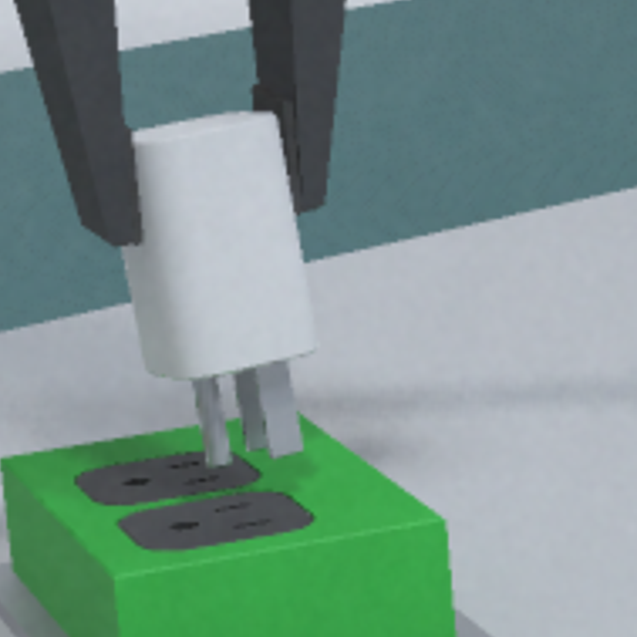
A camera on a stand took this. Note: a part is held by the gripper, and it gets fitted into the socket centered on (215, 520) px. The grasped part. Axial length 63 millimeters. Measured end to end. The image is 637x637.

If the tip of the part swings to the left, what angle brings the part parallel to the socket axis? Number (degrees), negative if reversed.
5

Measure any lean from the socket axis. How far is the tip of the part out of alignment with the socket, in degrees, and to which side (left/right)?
5 degrees, right

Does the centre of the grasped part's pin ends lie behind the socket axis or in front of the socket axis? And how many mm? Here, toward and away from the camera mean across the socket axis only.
Can't tell exactly from this view: probably between 7.0 mm behind and 17.0 mm behind. I'd look again from closer, or from another side.

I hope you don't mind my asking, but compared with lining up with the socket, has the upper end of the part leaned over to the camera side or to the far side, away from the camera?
Far side

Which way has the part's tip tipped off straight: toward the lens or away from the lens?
Toward the lens, by 5°.
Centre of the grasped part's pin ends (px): (249, 458)
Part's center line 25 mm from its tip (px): (225, 327)
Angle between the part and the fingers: 10 degrees
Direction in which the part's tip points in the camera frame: [0.17, 0.97, 0.16]
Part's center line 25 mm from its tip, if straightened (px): (236, 327)
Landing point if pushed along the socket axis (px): (253, 498)
